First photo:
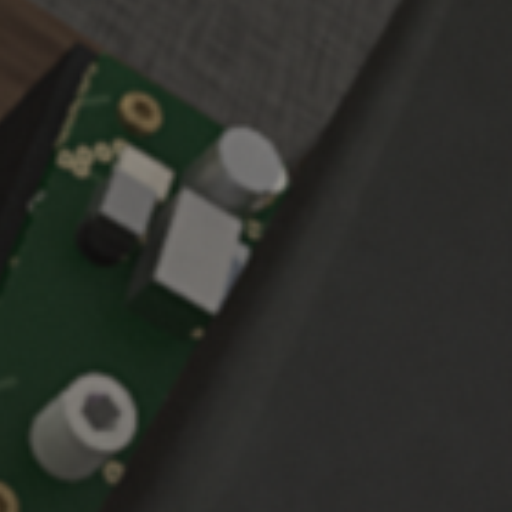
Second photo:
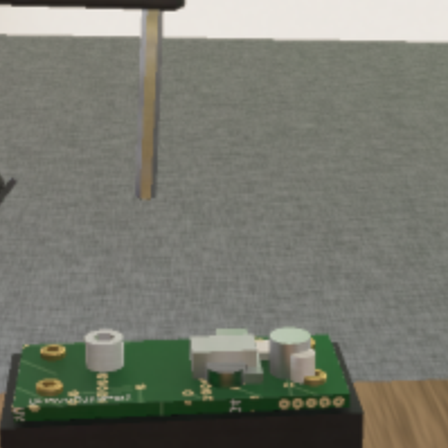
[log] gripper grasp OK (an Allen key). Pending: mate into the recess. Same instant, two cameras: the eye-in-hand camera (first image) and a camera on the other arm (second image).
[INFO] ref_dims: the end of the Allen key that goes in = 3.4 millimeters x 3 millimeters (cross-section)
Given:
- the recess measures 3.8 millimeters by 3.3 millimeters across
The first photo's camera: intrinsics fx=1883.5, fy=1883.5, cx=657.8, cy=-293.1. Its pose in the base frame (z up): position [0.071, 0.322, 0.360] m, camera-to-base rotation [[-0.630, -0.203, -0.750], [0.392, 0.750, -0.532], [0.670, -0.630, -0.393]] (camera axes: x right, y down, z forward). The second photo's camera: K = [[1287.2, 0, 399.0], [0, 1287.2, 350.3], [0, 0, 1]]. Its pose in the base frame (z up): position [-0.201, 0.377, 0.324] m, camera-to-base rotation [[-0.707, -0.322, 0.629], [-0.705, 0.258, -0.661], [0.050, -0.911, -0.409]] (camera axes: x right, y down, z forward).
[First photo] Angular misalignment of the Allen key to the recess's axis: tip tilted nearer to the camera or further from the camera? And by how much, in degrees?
Unclear from this view: probably between 18° nearer and 10° further. I'd look again from closer, or from another side.
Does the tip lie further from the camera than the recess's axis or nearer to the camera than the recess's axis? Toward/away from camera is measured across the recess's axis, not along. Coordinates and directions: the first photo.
further
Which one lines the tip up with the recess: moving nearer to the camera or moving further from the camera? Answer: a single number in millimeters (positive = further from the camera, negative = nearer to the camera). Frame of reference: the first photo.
-7
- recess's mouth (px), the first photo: (101, 412)
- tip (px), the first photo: (300, 178)
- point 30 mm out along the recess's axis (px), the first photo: (324, 217)
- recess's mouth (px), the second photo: (103, 337)
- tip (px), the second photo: (145, 197)
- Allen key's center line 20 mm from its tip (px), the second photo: (150, 76)
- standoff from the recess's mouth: 25 mm
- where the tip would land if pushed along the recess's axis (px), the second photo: (149, 335)
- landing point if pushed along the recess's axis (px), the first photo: (125, 334)
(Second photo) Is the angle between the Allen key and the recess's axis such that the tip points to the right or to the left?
left
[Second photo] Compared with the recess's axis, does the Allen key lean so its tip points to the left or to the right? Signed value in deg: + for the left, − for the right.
4
